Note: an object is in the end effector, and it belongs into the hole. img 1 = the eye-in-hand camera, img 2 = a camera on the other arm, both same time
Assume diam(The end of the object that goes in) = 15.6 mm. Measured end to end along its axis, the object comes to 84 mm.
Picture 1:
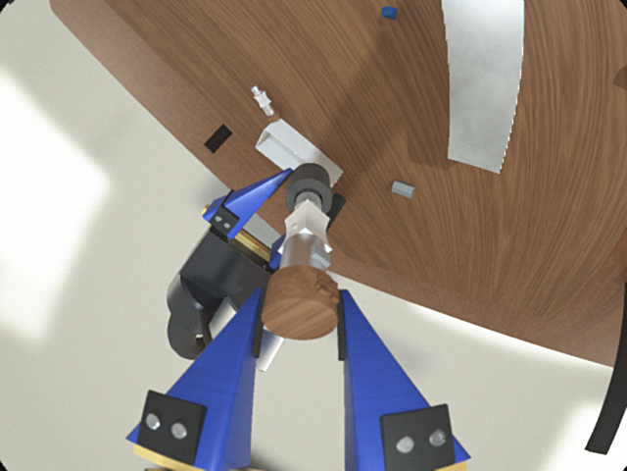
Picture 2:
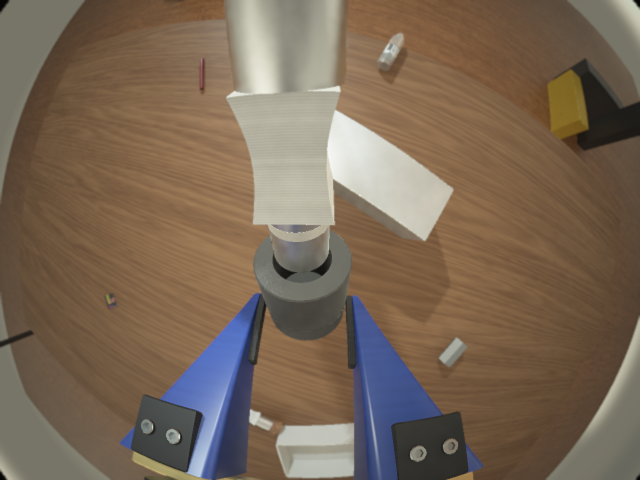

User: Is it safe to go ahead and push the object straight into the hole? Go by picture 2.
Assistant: Yes. It's lined up and straight, so slide it straight in.
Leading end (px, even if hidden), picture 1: (308, 202)
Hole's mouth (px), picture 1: (308, 200)
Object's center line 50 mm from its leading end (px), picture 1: (304, 256)
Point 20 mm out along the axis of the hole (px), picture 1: (307, 217)
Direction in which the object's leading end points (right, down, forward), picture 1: [0.02, -0.59, 0.81]
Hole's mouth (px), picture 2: (302, 257)
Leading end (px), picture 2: (301, 251)
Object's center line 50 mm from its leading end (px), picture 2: (288, 58)
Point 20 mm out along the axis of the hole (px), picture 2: (297, 204)
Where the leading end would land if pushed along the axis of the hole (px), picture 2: (302, 257)
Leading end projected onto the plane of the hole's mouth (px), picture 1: (308, 200)
